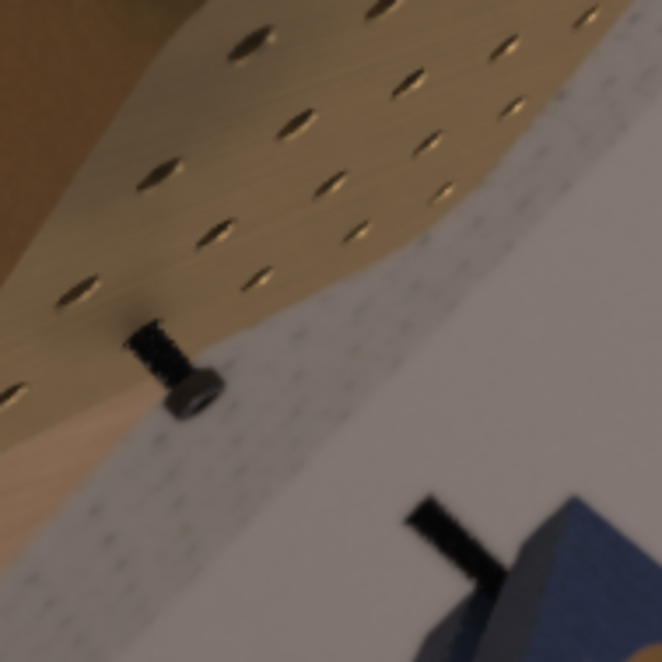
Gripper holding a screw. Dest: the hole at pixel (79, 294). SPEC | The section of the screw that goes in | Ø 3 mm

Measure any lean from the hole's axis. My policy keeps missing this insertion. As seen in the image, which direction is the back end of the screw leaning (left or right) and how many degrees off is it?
Right, 5 degrees

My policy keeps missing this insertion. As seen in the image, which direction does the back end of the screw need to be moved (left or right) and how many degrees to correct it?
Left, 5 degrees

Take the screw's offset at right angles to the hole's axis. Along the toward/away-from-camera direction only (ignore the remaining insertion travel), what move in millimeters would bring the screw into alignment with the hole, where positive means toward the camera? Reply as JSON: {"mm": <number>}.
{"mm": -6.7}

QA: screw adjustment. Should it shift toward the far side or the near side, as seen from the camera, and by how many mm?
Far side, 6.7 mm

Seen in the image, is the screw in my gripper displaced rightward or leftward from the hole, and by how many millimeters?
Rightward, 6.8 mm

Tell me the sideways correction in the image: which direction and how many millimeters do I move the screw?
Left, 6.8 mm
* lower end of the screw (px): x=416, y=507
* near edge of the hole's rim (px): x=73, y=288
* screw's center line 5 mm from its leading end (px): x=472, y=559
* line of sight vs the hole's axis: 73°
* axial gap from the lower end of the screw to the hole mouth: 26.8 mm
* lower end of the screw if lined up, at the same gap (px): x=340, y=586
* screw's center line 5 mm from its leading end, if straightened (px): x=467, y=564
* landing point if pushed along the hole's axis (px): x=145, y=205
